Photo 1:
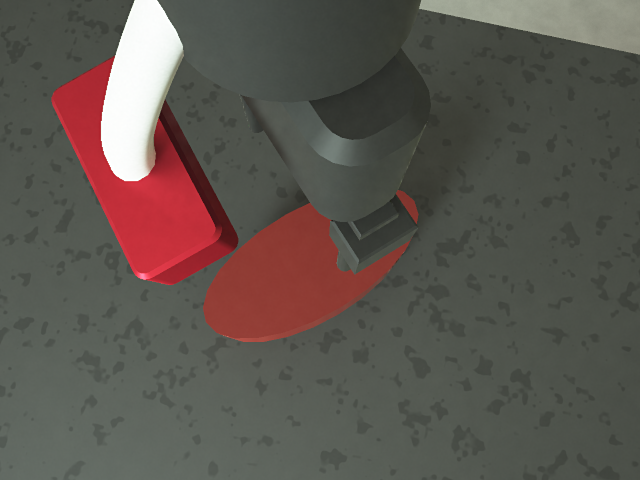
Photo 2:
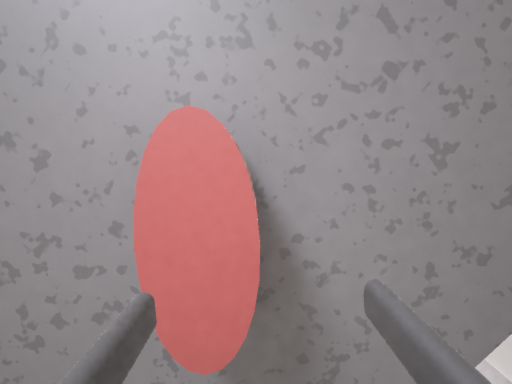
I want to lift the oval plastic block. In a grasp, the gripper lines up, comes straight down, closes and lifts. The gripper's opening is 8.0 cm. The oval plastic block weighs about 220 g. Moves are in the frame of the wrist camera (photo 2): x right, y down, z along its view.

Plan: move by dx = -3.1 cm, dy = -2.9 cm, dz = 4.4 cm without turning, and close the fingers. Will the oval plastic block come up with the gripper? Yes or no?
Yes

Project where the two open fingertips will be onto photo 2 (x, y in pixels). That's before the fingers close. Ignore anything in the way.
(131, 221) and (275, 213)

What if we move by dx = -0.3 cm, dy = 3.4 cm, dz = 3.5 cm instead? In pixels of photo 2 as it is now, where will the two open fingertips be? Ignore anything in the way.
(176, 343) and (328, 335)

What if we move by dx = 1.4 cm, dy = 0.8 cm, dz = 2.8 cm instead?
(206, 300) and (367, 291)

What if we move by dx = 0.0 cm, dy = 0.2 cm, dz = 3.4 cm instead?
(181, 283) and (336, 274)
